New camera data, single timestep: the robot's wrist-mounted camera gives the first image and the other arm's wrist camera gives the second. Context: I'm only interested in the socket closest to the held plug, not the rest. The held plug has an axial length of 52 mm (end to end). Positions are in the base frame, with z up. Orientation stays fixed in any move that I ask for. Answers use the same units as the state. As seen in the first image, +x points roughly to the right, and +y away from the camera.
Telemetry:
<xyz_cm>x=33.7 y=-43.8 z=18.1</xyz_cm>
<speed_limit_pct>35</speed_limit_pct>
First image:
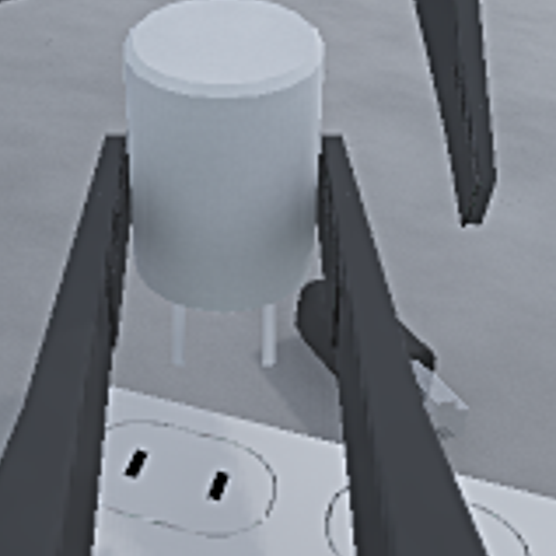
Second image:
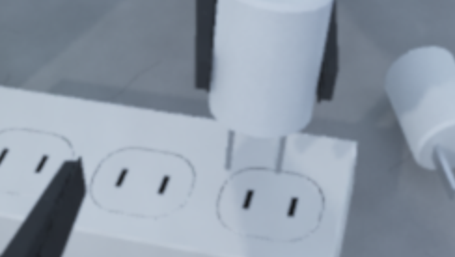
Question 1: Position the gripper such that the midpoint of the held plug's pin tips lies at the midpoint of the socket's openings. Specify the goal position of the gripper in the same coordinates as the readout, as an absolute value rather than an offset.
x=33.3 y=-44.0 z=16.1

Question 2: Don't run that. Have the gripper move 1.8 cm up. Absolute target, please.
x=33.7 y=-43.8 z=19.9
